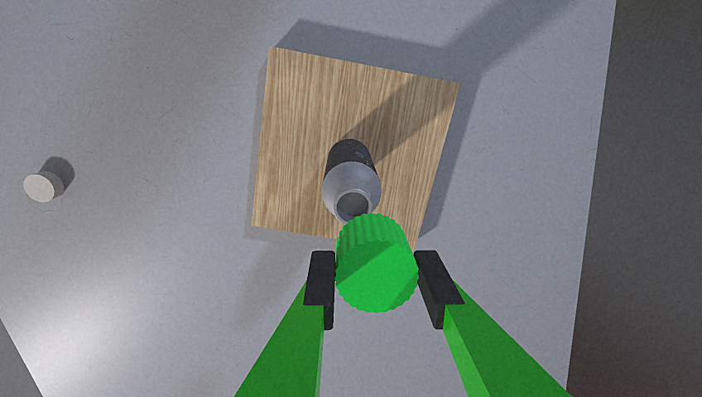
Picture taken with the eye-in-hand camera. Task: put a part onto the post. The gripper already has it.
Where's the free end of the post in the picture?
(352, 207)
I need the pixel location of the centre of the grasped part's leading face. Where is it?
(371, 245)
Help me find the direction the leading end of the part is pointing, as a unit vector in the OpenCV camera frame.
[-0.01, -0.32, 0.95]
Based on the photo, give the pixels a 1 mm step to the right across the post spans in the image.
1.9
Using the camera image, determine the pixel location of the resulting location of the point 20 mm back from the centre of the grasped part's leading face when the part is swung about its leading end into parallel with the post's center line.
(376, 276)
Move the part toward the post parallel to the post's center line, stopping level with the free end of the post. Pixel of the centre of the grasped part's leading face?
(363, 197)
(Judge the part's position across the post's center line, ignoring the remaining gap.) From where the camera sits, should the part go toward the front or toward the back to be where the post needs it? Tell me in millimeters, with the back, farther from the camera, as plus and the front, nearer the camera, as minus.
+5 mm
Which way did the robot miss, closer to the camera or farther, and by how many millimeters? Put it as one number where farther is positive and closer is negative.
-5 mm
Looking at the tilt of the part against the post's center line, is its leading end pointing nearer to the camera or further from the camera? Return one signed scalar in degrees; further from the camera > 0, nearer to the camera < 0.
0
